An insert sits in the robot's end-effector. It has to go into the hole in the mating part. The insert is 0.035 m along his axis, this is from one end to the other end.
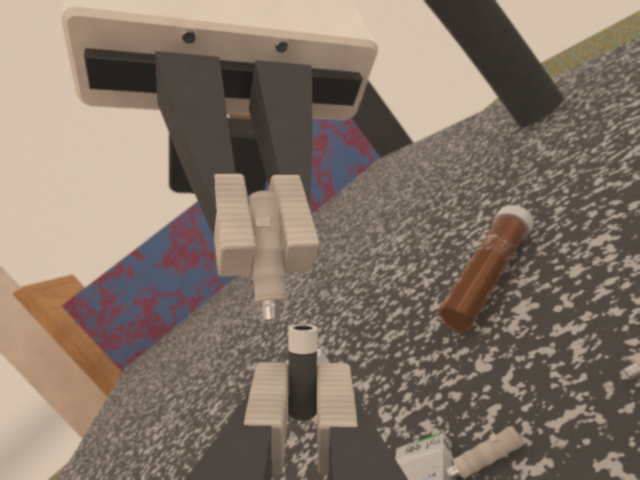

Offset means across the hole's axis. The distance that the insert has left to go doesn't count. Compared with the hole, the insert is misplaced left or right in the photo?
Left
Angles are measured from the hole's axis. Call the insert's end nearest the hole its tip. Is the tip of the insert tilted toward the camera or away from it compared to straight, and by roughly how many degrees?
Toward the camera, 20°
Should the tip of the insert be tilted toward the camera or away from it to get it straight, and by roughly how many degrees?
Away from the camera, 20°
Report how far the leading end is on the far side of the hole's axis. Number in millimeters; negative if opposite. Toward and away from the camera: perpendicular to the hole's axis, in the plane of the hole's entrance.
-3.8
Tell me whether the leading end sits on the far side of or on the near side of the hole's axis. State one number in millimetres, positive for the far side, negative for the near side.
-3.8
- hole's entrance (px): (303, 327)
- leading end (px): (272, 319)
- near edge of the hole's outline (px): (303, 330)
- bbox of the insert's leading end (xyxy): [263, 318, 280, 321]
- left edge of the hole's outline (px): (293, 327)
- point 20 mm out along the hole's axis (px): (303, 254)
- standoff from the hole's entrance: 3.1 mm
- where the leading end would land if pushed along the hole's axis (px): (272, 331)
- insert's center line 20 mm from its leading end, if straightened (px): (272, 243)
